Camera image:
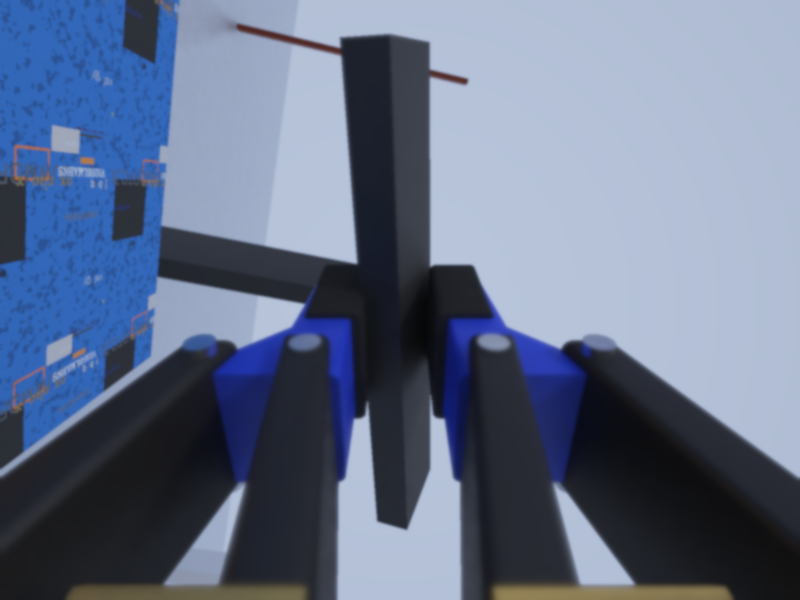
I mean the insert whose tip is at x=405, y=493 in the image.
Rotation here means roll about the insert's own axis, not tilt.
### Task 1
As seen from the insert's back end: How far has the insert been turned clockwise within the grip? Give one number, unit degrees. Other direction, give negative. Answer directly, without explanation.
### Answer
19
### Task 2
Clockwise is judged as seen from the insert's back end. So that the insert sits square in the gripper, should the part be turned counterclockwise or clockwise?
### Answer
Counterclockwise
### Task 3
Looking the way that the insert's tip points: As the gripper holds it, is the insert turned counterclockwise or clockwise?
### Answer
Clockwise
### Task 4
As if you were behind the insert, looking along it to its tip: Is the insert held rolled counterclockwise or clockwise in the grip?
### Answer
Clockwise
